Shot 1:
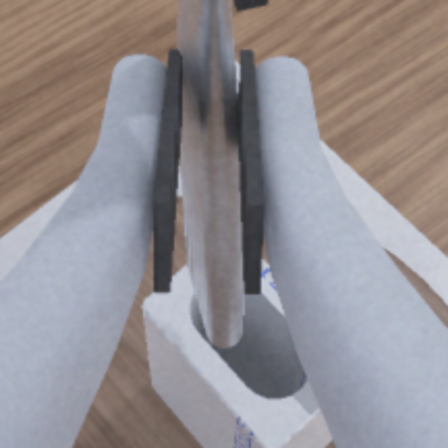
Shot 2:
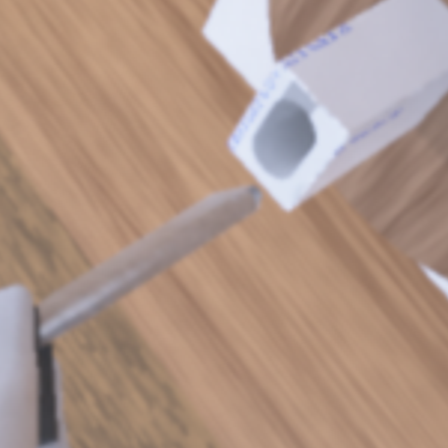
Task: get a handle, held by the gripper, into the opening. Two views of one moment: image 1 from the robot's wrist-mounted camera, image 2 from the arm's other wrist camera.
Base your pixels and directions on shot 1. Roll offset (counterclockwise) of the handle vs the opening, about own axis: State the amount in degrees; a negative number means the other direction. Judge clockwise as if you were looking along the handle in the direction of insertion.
-26
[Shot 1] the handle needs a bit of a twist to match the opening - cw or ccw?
ccw
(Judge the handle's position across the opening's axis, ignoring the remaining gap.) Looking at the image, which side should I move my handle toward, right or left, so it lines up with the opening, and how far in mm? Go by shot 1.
Right, 6 mm
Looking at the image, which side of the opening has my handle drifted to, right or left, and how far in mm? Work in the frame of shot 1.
Left, 6 mm
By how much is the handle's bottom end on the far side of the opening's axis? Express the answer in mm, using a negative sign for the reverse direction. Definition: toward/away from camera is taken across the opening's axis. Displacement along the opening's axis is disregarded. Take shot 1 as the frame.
-1
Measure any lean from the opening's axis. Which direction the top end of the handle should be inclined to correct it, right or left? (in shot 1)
It should be inclined to the right.
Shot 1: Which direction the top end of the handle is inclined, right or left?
It is inclined to the left.
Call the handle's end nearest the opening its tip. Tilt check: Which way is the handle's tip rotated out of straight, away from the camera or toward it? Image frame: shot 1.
The tip is rotated 3° toward the camera.
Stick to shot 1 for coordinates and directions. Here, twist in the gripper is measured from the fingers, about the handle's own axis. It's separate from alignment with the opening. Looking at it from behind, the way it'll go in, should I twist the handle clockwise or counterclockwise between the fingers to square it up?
clockwise
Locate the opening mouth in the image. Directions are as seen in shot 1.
(250, 333)
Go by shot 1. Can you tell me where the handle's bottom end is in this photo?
(214, 306)
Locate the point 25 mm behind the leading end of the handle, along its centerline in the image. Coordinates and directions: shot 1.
(212, 229)
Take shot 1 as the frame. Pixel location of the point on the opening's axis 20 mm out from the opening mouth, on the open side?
(255, 287)
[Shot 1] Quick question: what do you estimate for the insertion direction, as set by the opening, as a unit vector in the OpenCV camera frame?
[-0.02, 0.59, 0.80]
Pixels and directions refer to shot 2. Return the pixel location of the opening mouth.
(282, 140)
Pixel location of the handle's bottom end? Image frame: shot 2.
(247, 193)
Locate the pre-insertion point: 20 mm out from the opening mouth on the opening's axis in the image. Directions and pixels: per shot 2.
(213, 184)
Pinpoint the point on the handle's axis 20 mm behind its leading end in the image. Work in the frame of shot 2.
(172, 240)
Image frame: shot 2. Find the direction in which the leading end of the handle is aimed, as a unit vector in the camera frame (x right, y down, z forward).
[0.82, -0.48, 0.32]
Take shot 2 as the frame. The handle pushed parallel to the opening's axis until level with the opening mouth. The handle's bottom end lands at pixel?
(289, 165)
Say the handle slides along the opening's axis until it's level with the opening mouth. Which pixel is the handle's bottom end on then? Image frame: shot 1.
(213, 334)
